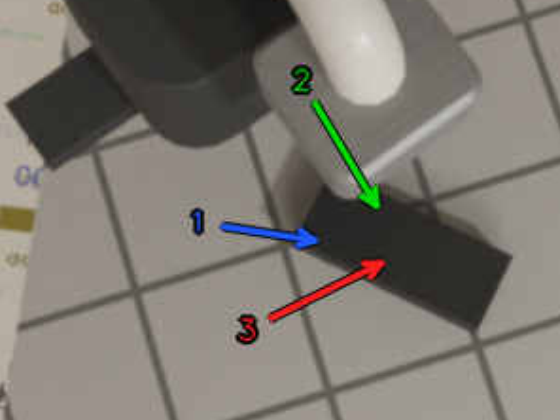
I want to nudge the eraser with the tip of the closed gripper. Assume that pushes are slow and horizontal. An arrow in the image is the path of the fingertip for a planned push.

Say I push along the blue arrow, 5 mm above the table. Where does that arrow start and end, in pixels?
From (223, 226) to (314, 240)

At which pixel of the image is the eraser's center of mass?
(403, 252)

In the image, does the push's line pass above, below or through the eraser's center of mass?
Through it

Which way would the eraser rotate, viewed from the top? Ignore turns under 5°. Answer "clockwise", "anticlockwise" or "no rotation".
no rotation
